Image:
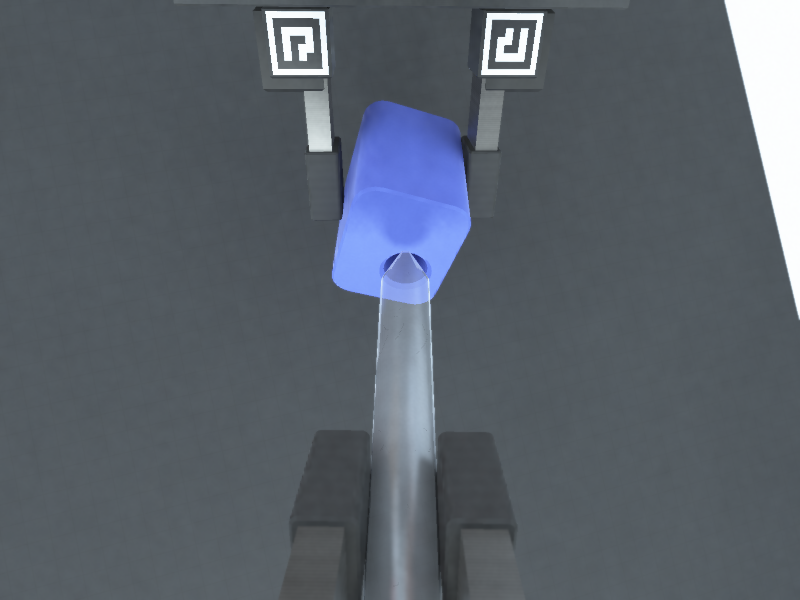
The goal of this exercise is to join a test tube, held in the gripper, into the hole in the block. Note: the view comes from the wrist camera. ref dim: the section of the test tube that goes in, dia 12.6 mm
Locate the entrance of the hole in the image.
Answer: x=405, y=271
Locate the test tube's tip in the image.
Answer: x=405, y=254
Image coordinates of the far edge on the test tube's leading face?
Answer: x=405, y=258
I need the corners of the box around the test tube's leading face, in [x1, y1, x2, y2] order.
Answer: [399, 250, 411, 258]
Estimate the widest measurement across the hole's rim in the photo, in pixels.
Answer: 44 px
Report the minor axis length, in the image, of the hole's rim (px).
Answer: 31 px
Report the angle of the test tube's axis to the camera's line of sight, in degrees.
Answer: 41.3°
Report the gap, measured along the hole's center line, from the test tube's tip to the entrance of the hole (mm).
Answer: 6.7 mm
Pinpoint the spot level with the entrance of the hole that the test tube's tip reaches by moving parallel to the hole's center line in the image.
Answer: x=405, y=238
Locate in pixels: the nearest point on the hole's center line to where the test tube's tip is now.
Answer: x=405, y=287
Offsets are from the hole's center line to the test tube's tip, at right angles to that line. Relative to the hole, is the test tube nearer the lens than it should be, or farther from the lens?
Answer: Nearer
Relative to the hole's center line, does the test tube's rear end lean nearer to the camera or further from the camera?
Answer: Nearer
